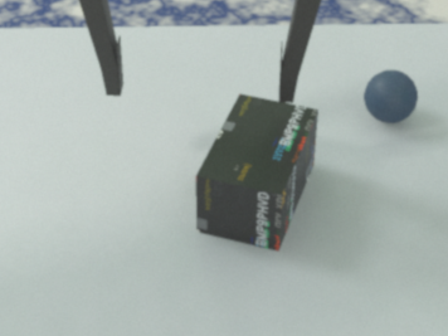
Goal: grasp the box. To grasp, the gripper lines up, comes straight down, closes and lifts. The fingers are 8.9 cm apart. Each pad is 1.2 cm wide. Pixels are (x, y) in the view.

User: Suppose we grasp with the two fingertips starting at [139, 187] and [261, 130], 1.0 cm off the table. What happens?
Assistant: It slips out as the fingers close.
